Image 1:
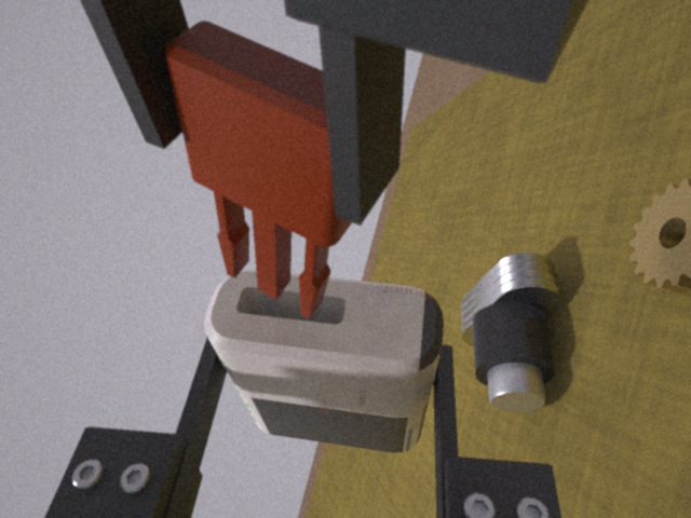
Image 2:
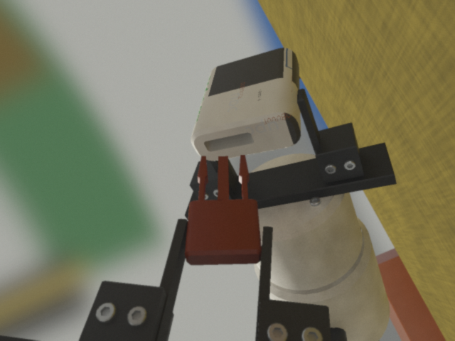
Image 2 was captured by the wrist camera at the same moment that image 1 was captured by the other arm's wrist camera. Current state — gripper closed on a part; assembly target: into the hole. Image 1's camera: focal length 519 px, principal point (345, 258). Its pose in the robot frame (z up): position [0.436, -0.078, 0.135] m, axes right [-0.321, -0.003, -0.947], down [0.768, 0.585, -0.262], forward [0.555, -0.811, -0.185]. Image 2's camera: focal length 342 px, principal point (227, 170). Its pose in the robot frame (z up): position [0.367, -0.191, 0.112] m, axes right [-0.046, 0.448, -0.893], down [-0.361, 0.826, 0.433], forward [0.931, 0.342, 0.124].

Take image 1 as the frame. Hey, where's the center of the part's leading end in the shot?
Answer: (274, 286)

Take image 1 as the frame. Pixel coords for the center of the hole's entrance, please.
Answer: (291, 305)

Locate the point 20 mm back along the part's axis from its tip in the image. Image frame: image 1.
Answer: (272, 214)

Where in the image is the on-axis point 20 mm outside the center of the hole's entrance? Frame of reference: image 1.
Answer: (274, 239)

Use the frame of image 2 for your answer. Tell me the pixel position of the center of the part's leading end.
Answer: (223, 159)

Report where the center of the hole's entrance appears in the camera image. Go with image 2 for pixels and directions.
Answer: (228, 142)

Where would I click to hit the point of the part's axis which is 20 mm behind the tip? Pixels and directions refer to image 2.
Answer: (223, 198)

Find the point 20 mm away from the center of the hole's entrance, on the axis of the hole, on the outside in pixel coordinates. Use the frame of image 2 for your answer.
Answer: (221, 179)

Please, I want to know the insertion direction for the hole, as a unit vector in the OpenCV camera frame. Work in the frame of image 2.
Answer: [0.13, -0.73, 0.67]

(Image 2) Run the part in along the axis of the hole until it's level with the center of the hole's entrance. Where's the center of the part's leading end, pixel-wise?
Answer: (226, 145)

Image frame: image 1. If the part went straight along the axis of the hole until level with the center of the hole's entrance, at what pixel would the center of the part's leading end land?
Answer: (281, 310)

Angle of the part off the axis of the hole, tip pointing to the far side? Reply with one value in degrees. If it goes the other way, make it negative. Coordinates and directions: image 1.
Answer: 3.9

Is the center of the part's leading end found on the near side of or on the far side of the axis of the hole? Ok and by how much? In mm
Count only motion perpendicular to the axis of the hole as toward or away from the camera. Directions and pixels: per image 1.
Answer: 0.5 mm to the near side

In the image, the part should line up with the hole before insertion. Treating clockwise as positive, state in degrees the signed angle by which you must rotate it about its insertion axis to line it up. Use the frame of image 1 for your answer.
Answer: -19.6°

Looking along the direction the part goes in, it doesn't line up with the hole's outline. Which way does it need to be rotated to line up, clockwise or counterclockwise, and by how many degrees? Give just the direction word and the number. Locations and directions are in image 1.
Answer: counterclockwise 19.6

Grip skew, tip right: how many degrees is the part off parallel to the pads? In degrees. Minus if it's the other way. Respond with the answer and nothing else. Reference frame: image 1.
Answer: -8.0

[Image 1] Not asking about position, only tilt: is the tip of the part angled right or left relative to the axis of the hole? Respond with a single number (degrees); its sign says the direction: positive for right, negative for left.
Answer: -7.4

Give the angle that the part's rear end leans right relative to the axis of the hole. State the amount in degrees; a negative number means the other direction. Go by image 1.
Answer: 7.4

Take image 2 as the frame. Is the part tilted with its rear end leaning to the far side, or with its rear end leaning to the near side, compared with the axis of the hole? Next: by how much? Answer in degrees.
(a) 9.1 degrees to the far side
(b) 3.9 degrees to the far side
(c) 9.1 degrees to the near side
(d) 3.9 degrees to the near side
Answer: d

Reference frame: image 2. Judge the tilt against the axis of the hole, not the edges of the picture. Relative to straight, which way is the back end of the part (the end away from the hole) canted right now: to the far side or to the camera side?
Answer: Camera side

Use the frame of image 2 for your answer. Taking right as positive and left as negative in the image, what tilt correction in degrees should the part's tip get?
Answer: 7.5°
